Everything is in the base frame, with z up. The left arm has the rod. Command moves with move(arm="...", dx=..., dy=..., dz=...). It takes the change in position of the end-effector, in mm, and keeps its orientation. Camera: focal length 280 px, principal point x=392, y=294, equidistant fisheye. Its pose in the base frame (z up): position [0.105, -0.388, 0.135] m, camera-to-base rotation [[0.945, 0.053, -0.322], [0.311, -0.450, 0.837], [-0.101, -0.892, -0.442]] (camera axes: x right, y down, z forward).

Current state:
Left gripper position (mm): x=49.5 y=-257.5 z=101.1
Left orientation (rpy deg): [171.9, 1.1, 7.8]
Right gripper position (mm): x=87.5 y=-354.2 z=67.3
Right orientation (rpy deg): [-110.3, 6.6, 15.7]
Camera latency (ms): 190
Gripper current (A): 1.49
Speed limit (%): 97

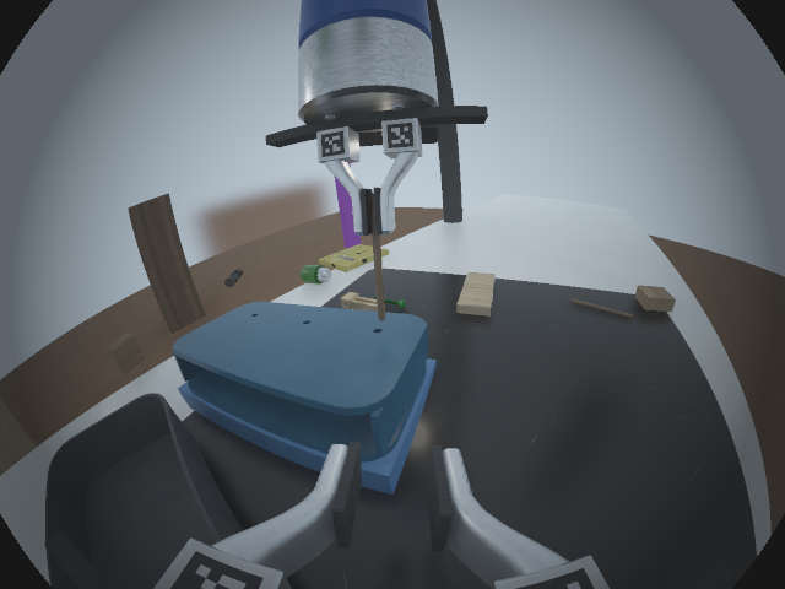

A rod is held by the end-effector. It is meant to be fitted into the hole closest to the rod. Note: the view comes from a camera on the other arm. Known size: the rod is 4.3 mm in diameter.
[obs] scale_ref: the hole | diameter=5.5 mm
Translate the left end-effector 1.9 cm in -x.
move(arm="left", dx=-19.0, dy=0.0, dz=0.0)
